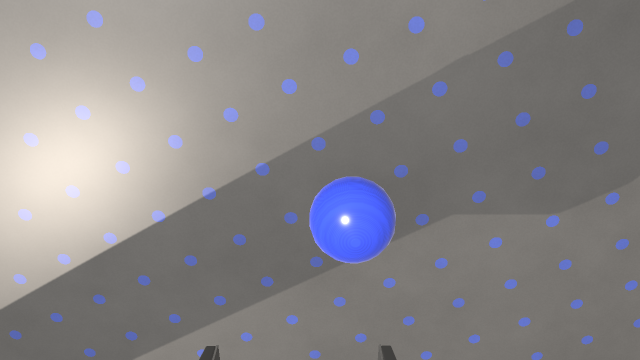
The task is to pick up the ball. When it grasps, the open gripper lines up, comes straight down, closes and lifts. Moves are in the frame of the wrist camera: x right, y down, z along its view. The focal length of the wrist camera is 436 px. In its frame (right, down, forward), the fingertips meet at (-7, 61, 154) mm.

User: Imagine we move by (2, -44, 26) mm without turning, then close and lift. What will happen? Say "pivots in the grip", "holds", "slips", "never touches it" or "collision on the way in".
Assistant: collision on the way in

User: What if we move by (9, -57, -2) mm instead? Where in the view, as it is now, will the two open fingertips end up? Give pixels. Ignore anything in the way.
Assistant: (245, 191) and (406, 191)
